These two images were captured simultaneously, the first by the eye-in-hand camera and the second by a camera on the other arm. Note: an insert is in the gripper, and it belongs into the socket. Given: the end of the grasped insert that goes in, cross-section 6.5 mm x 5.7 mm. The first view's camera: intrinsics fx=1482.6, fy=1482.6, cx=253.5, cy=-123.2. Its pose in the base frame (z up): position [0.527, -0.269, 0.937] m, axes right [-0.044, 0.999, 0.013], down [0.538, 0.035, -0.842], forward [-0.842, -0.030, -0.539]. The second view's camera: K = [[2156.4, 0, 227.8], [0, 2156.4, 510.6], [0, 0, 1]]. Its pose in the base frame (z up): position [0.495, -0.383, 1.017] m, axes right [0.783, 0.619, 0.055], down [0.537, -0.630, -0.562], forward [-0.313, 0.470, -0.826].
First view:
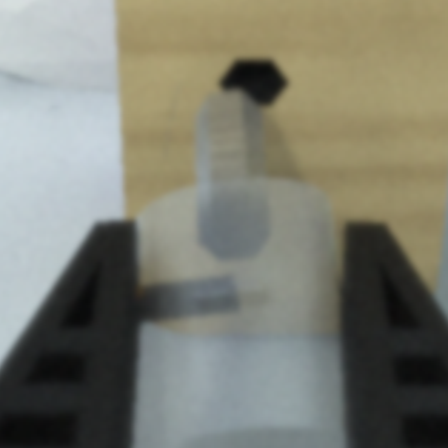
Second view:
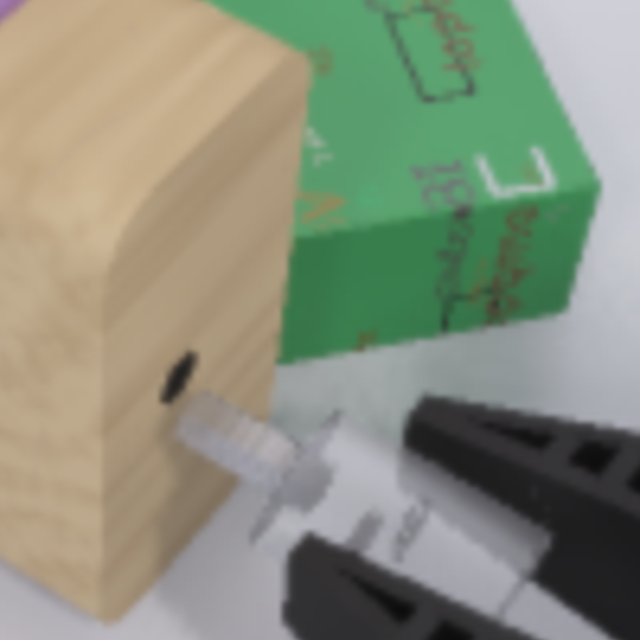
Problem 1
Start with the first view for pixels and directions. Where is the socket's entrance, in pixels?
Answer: (253, 83)

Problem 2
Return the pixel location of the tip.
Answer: (228, 111)

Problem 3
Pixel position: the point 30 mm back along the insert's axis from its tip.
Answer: (241, 374)

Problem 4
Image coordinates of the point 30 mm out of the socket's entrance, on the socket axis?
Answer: (261, 323)

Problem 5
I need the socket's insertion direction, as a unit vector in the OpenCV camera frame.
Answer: [-0.02, -0.54, 0.84]

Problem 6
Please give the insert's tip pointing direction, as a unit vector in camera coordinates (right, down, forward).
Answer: [-0.05, -0.58, 0.81]

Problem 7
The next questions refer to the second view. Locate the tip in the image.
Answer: (190, 412)

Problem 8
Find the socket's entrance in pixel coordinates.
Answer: (178, 377)

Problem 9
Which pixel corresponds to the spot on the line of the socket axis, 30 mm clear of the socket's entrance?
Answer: (424, 521)

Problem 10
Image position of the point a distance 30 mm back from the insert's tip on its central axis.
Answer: (440, 561)

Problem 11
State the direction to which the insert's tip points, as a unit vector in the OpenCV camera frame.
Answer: [-0.83, -0.50, 0.22]

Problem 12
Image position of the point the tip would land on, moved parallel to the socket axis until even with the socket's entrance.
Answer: (164, 397)

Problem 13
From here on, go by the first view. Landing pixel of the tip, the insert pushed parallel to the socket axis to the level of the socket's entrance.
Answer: (227, 88)

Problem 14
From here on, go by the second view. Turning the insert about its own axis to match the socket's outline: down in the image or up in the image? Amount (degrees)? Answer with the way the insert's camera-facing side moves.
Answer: up, 8°

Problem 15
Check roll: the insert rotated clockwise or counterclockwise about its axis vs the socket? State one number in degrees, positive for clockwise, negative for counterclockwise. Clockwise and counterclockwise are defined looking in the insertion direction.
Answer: -8

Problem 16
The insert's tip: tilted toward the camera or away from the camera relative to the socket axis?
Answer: toward

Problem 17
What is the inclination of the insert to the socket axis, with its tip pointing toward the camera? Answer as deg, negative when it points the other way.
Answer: 3
